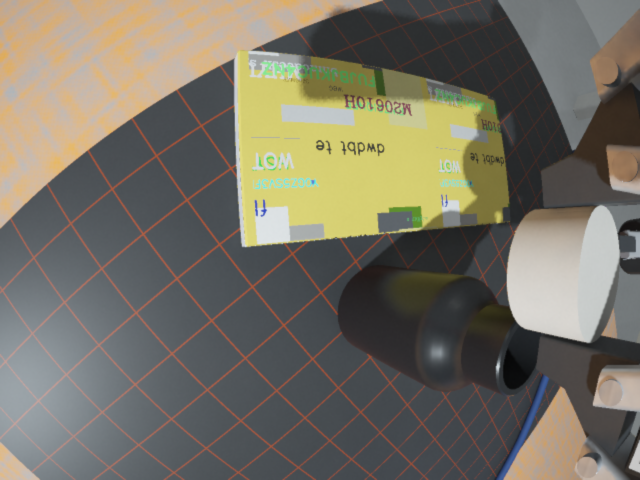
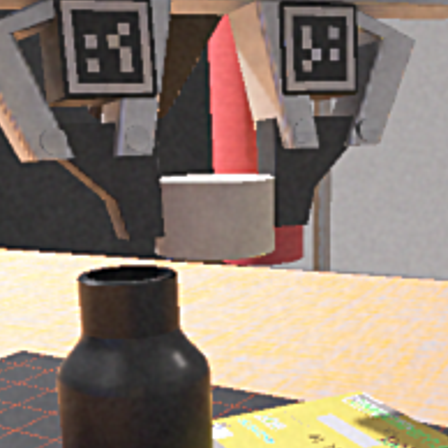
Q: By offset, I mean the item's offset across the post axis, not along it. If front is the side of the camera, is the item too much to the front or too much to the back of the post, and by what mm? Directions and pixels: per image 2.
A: Too much to the back, 6.6 mm.
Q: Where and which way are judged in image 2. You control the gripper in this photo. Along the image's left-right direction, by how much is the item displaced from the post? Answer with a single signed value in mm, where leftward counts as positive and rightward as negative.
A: -17.8 mm
